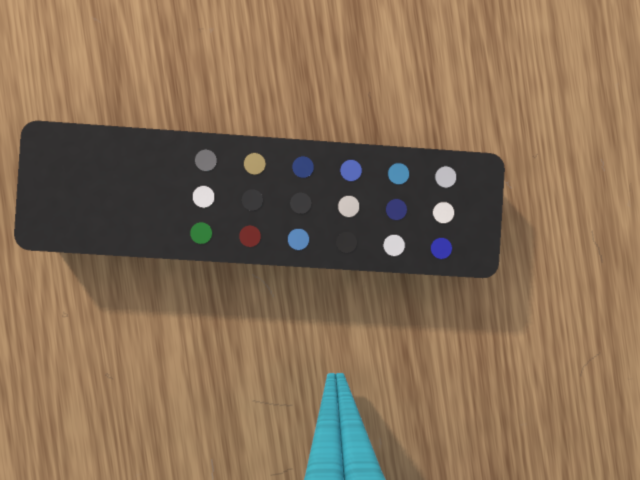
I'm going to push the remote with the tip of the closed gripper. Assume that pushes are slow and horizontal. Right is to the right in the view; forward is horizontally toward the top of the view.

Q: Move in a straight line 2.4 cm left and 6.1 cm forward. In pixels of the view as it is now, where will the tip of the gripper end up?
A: [267, 212]

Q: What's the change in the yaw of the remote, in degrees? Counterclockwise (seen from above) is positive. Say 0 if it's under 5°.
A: 0
